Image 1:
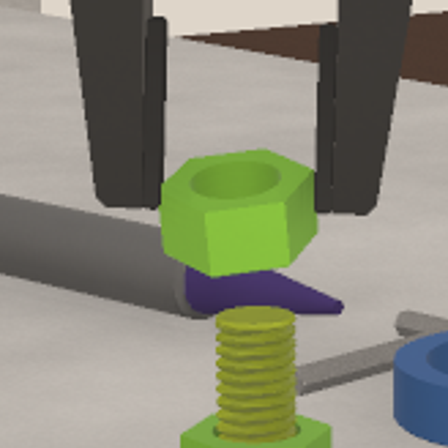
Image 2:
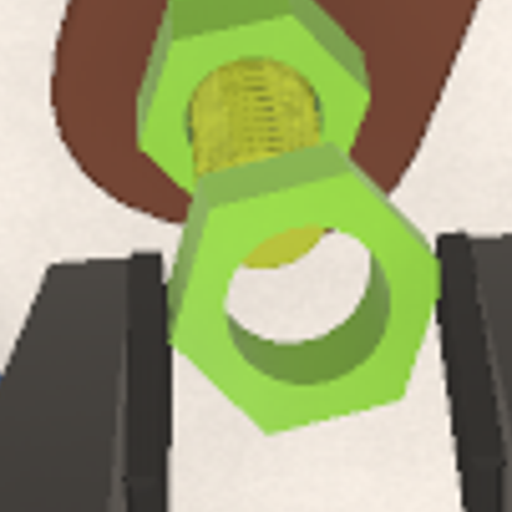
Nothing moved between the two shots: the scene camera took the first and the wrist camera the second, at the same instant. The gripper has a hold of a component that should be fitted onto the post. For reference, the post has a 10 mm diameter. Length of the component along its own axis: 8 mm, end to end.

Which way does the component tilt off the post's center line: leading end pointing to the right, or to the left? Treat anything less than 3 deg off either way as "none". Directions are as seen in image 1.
right

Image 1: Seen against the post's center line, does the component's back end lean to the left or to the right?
left

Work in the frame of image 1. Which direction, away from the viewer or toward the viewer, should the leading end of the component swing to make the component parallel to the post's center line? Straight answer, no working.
toward

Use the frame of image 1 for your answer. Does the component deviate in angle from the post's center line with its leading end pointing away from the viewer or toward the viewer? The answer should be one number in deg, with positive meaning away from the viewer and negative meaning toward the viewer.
13

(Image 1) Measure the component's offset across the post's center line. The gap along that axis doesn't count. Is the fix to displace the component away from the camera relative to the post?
Yes

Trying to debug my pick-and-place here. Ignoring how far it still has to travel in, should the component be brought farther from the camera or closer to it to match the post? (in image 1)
Farther

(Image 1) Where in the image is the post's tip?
(255, 315)

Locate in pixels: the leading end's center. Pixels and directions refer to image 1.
(242, 244)

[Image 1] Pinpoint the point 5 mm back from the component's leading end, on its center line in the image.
(238, 206)

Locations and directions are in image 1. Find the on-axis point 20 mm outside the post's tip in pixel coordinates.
(253, 151)

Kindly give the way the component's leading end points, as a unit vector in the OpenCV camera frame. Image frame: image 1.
[0.03, 0.90, 0.43]

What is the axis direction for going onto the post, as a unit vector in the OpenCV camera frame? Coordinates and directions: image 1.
[-0.02, 0.98, 0.20]

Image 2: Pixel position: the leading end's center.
(292, 267)

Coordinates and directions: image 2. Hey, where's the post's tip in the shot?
(264, 213)

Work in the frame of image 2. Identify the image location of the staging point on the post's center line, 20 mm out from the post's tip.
(281, 368)

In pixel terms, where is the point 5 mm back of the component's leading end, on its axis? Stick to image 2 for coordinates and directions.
(301, 290)

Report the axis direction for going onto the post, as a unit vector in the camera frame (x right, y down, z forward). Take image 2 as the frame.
[-0.06, -0.59, 0.80]

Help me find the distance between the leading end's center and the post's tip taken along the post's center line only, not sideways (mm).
8.9 mm

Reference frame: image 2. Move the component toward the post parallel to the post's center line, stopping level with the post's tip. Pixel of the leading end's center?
(284, 203)

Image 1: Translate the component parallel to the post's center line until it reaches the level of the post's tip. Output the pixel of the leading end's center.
(243, 316)

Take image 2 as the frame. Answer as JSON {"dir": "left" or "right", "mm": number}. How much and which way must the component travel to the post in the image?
{"dir": "left", "mm": 1.5}

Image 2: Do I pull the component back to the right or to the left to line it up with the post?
left
